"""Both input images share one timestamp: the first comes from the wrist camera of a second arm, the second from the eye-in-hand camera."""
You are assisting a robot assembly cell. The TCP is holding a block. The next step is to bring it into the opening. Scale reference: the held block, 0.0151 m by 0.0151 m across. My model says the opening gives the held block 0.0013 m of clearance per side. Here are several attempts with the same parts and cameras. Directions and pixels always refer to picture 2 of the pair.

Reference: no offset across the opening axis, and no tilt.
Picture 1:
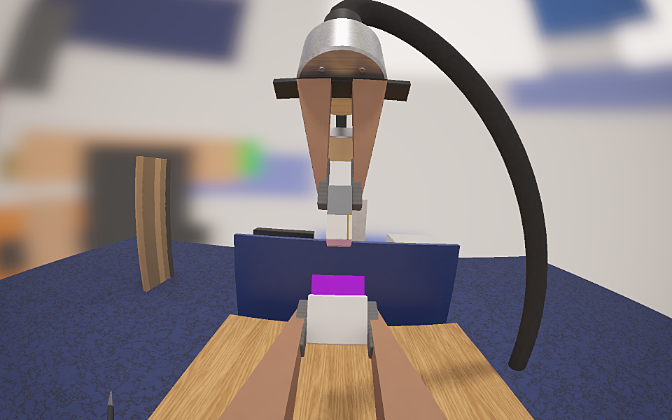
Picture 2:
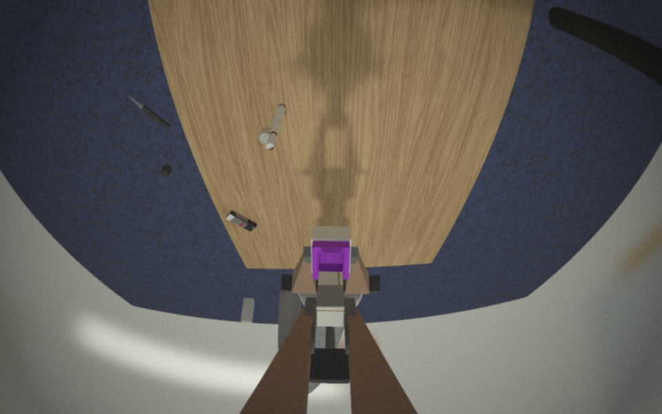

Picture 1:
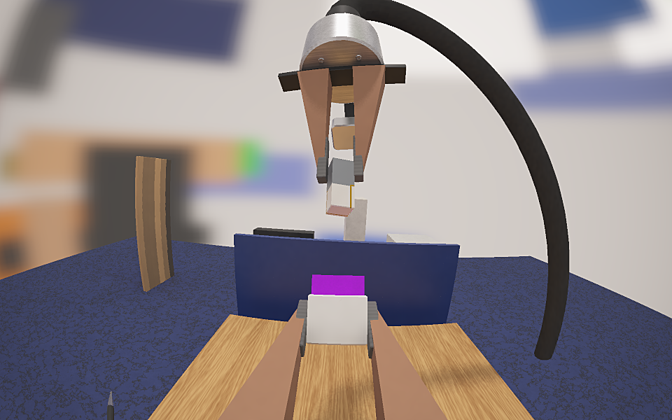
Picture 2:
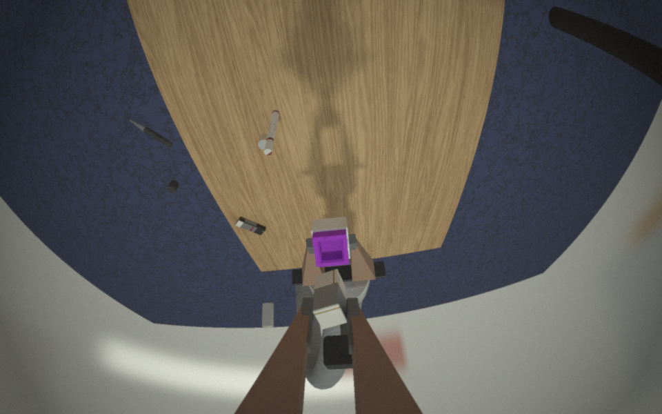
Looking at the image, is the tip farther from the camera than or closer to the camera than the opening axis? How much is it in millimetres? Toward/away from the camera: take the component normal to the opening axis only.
1.0 mm closer

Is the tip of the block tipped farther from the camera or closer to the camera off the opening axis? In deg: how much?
1° farther

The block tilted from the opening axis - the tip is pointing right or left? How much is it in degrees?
0°
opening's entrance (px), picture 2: (331, 251)

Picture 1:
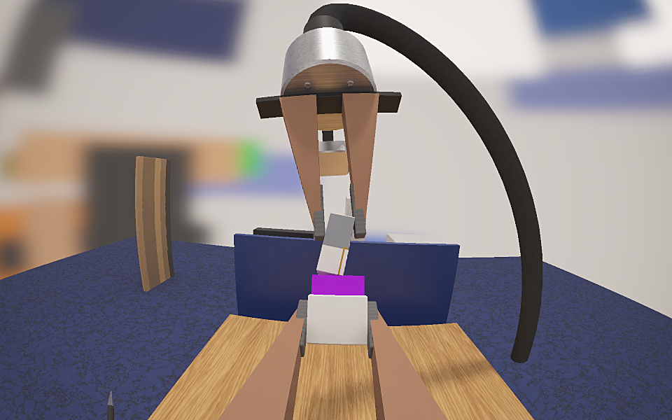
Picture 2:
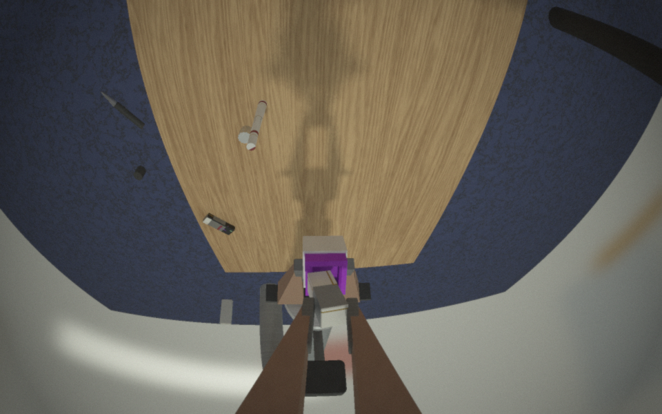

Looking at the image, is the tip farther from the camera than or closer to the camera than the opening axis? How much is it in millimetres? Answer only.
0.6 mm closer

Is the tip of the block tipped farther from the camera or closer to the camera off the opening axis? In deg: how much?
2° closer

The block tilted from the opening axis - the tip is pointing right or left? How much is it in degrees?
11° left
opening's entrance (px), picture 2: (325, 279)
